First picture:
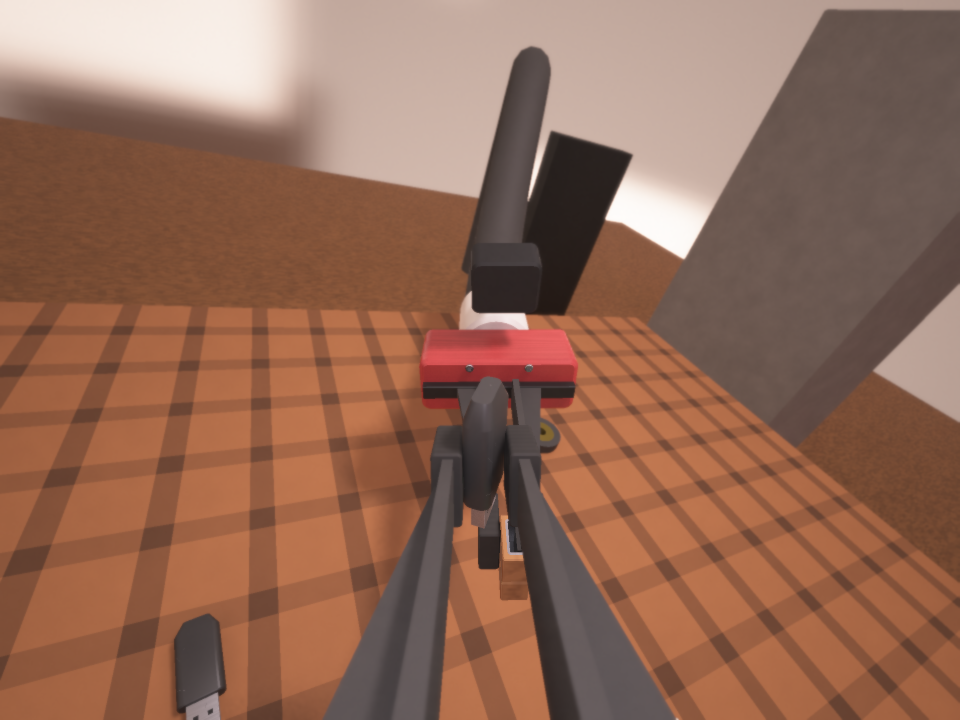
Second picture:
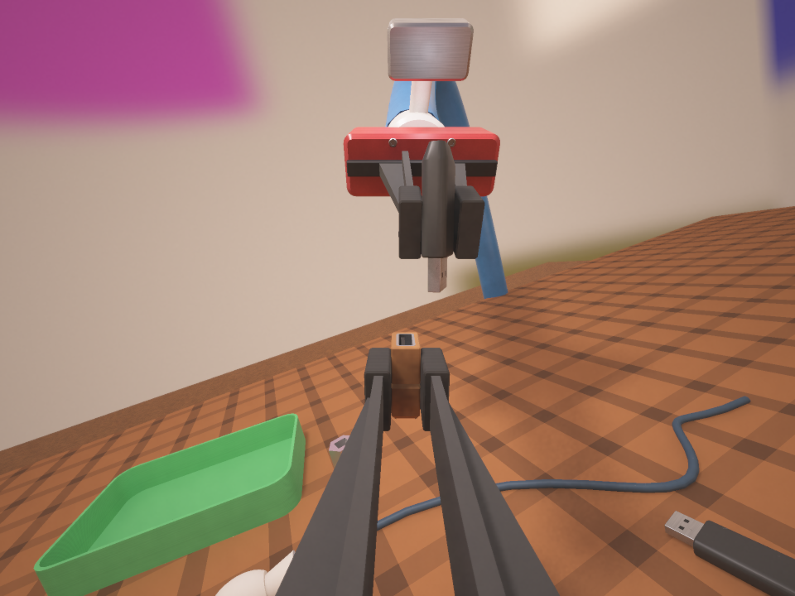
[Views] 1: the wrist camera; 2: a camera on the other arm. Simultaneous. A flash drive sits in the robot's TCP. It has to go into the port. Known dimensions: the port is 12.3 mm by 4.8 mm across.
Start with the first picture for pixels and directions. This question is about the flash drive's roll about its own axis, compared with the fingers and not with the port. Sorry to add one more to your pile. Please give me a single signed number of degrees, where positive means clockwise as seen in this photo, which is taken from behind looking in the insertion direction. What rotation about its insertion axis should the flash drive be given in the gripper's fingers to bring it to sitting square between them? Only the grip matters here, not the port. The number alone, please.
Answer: -19
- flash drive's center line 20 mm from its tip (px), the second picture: [438, 232]
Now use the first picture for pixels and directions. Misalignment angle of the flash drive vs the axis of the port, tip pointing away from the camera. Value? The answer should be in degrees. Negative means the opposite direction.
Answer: 0
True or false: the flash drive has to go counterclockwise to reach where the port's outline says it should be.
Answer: True.
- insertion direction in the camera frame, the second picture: [0.00, 0.98, 0.20]
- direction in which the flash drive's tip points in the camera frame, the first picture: [-0.01, 0.84, 0.54]
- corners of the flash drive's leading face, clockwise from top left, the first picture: [482, 495], [495, 498], [484, 529], [470, 525]
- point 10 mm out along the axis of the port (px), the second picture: [405, 312]
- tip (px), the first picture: [483, 511]
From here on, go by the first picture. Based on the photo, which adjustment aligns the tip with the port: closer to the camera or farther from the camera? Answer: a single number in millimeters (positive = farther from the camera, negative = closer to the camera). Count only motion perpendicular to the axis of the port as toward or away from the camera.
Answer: 4.2
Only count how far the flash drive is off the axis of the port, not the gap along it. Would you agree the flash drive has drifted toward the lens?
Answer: Yes
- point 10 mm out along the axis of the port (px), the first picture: [517, 518]
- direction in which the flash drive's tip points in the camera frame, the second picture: [0.01, 0.98, 0.20]
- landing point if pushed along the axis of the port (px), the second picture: [436, 336]
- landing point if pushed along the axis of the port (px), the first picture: [483, 544]
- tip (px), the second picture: [437, 289]
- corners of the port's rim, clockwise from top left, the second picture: [398, 334], [411, 334], [412, 345], [398, 345]
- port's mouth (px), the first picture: [515, 536]
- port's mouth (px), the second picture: [405, 339]
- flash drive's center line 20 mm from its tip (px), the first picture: [484, 467]
